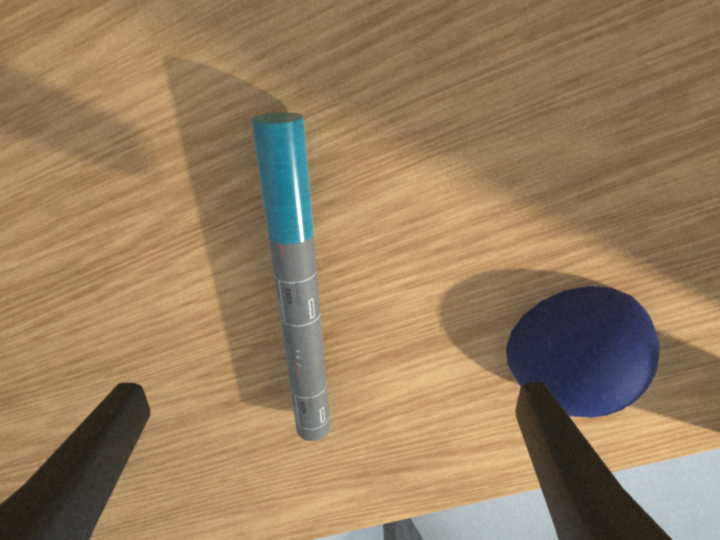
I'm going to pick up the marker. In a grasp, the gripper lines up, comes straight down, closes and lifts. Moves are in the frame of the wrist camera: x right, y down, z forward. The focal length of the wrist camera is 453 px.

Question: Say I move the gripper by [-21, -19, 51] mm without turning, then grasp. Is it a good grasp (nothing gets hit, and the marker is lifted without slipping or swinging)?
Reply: Yes
